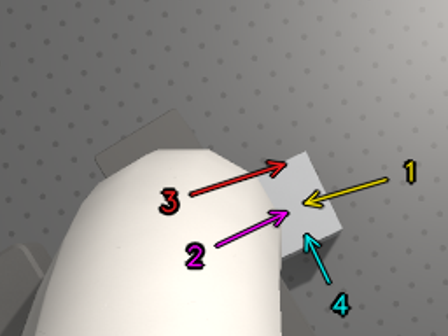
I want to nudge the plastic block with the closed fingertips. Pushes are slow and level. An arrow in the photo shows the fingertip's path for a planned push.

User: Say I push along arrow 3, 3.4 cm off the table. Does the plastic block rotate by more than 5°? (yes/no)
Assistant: yes
